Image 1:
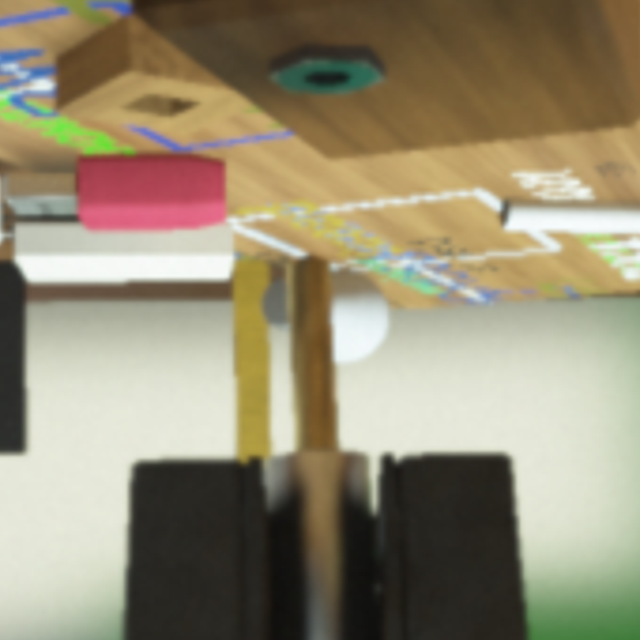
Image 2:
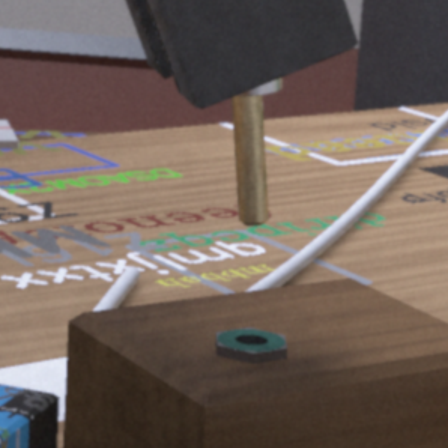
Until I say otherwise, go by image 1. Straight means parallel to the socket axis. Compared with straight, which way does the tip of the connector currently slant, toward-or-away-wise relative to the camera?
Away from the camera

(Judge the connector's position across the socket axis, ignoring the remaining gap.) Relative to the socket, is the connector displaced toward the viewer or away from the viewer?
Toward the viewer

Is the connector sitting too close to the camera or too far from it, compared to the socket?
Too close

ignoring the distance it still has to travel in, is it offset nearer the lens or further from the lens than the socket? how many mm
nearer the lens, 1.3 mm

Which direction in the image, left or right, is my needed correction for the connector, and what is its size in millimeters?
Right, 2.1 mm

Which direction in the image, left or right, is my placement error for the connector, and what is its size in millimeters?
Left, 2.1 mm
